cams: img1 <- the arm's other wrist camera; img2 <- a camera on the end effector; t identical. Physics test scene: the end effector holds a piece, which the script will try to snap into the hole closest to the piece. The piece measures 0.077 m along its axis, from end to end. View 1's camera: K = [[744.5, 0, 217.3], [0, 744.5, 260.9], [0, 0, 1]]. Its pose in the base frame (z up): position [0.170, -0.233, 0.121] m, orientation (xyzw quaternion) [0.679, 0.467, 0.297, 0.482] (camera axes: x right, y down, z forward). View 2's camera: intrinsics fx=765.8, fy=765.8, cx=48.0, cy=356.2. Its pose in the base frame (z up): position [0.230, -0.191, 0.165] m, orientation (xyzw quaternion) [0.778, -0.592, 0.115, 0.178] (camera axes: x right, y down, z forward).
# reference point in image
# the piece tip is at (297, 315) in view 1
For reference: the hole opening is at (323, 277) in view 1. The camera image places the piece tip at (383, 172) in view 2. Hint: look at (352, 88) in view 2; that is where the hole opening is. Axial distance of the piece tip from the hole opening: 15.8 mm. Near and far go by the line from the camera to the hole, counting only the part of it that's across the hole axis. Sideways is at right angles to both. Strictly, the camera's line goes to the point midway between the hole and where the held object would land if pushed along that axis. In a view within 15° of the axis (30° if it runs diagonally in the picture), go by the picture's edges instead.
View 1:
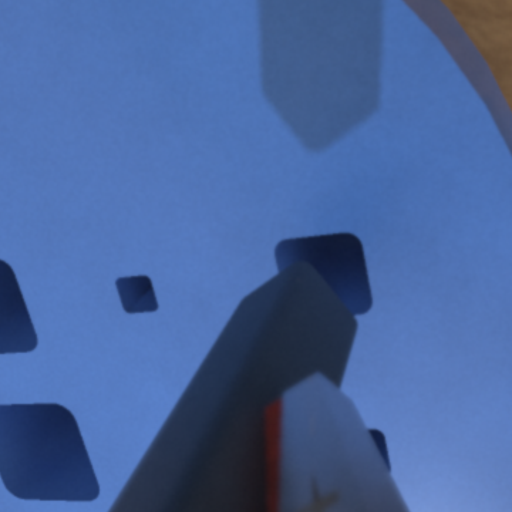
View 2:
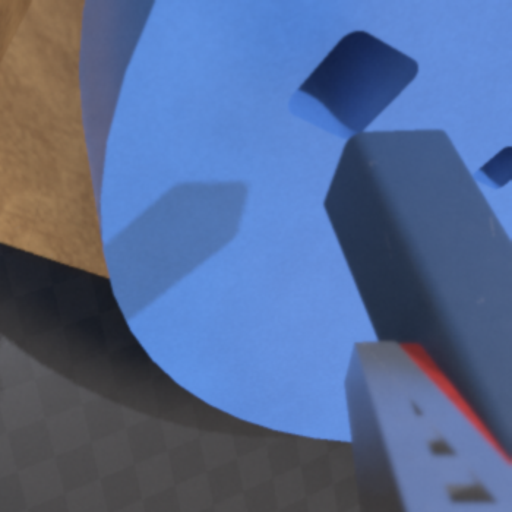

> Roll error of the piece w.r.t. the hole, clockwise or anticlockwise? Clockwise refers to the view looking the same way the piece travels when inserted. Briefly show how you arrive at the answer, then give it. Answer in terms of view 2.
Across its leading end, its midline runs from (333, 174) to (432, 170)
Matched to the hole, that would run from (346, 154) to (417, 189)
So it's rolled about 28° anticlockwise
Final answer: Anticlockwise
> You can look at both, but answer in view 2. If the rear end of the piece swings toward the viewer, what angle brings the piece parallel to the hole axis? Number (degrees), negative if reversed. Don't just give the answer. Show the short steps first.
If it were straight, the piece would be seen about 47° from end-on
It's seen about 46° from end-on
Its rear end leans 47 - 46 = 1° toward the viewer, so its leading end points away from the viewer
Final answer: -1
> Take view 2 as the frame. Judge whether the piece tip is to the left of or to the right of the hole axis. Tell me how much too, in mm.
Left, 1.4 mm
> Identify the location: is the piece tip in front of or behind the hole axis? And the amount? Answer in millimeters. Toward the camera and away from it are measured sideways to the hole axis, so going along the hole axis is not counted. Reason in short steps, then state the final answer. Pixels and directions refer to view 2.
View 2: leading end at (383, 172), hole at (352, 88)
View 1: leading end at (297, 315), hole at (323, 277)
Let g be the gap along the axis, d the offset away from view 2's camera, and s the offset to the right in view 2
s ≈ -1.4 mm
In view 2 it looks 10.9 mm out along the axis: 0.66 g + 0.76 d + 0.01 s = 10.9
In view 1 it looks -0.9 mm across the axis (right is positive): -0.99 d + 0.16 s = -0.9
Solving: g = 15.8 mm, d = 0.7 mm
Final answer: Behind, 0.7 mm
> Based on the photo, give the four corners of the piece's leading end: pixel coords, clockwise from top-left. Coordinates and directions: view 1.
(234, 304), (303, 255), (363, 328), (291, 371)
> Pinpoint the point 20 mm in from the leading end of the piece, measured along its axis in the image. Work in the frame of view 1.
(259, 398)
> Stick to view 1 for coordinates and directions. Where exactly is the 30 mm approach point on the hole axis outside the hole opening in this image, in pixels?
(273, 383)
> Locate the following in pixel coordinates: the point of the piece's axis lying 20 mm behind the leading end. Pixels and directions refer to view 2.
(442, 291)
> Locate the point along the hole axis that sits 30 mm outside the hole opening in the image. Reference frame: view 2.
(436, 244)
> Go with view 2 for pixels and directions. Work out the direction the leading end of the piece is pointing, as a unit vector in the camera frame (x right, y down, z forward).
[-0.05, -0.79, 0.61]
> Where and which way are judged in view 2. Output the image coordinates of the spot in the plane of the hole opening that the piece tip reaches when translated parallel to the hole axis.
(344, 97)
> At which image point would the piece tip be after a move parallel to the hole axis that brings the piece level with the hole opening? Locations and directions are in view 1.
(320, 267)
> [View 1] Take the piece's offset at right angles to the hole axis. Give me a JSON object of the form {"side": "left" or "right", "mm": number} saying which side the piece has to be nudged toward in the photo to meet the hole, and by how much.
{"side": "right", "mm": 0.9}
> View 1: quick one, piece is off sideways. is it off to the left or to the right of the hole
to the left
